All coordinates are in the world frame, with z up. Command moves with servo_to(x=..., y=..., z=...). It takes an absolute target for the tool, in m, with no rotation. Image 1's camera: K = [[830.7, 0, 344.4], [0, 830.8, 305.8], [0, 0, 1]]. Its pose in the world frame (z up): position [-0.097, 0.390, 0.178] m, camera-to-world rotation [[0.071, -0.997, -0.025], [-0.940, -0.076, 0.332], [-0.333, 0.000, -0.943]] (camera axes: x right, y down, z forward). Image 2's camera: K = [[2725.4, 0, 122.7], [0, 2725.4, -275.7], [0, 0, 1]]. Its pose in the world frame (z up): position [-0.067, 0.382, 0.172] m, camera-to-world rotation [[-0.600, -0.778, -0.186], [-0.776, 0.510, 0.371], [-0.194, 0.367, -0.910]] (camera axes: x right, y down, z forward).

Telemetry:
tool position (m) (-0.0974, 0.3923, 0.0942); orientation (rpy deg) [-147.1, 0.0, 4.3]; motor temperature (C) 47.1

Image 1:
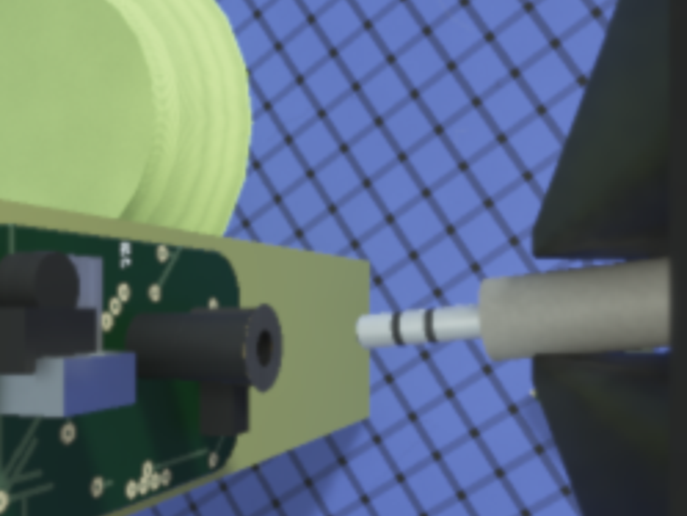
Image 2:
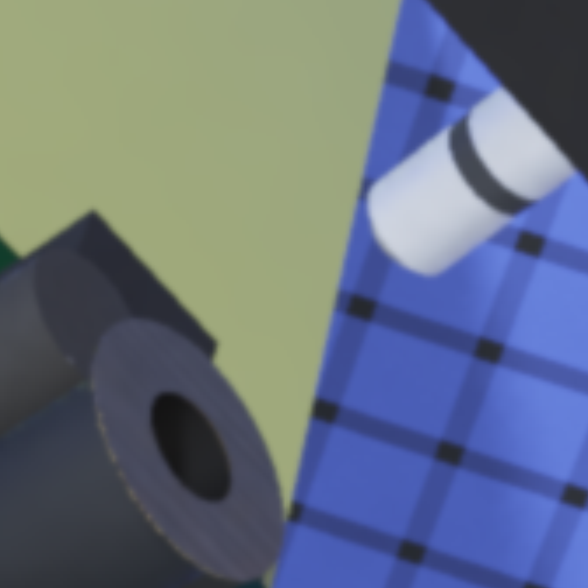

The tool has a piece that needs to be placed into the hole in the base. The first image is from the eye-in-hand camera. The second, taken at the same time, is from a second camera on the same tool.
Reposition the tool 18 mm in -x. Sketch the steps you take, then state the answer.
Now at (-0.0974, 0.3923, 0.0942)
Move by (-0.0180, 0.0000, 0.0000)
x: -0.0974 - 0.0180 = -0.1154
y: 0.3923 + 0.0000 = 0.3923
z: 0.0942 + 0.0000 = 0.0942
=> servo_to(x=-0.1154, y=0.3923, z=0.0942)
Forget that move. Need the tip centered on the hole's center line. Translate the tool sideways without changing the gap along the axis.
servo_to(x=-0.0991, y=0.3922, z=0.0957)
